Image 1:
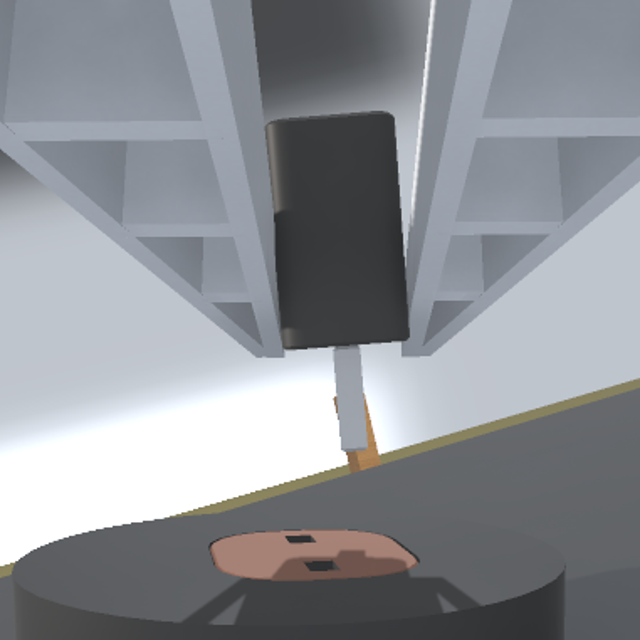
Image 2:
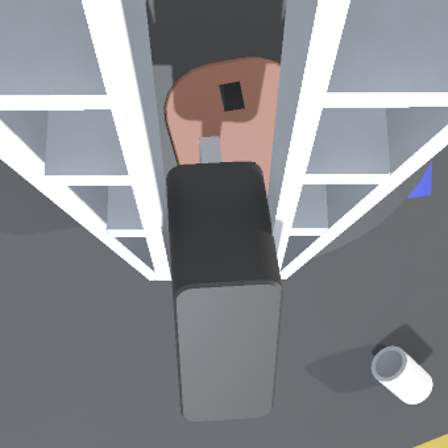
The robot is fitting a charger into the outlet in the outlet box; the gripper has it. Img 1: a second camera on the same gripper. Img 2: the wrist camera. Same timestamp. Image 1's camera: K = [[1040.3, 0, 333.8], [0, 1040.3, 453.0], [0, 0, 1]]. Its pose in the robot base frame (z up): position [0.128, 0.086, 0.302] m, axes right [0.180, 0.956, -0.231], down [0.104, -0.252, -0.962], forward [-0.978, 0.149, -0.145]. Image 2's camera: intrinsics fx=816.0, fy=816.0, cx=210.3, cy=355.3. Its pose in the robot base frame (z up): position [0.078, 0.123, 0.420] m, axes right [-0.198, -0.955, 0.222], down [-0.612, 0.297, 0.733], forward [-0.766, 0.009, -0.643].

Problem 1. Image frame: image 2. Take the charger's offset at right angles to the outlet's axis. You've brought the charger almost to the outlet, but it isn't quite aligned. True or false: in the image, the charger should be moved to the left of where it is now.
False
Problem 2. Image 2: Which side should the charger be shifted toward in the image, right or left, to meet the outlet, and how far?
Right, 7 mm
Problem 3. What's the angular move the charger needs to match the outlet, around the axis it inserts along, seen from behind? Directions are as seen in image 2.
11 degrees counterclockwise
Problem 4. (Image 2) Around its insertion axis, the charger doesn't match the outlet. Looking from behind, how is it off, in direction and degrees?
Clockwise by 11°
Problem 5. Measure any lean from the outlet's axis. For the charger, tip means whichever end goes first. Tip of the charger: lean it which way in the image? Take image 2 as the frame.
Right
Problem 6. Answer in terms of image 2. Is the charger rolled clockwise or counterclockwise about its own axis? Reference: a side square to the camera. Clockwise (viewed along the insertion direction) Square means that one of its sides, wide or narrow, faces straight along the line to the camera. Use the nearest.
clockwise
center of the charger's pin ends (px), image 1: [353, 442]
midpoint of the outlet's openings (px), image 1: [310, 551]
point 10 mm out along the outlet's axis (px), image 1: [309, 490]
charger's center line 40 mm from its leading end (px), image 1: [334, 189]
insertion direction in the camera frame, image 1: [0.01, 0.99, 0.11]
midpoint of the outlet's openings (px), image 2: [240, 137]
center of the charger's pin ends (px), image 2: [209, 189]
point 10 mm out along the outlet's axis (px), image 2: [241, 165]
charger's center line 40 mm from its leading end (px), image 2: [224, 329]
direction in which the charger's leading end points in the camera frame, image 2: [-0.07, -0.78, 0.62]
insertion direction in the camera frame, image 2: [0.00, -0.78, 0.62]
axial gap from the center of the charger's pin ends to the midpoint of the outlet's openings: 18 mm
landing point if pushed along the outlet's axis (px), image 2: [209, 139]
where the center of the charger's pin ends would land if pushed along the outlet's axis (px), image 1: [354, 550]
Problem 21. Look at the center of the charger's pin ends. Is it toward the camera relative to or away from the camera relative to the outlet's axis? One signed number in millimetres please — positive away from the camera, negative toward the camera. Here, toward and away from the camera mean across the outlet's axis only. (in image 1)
0
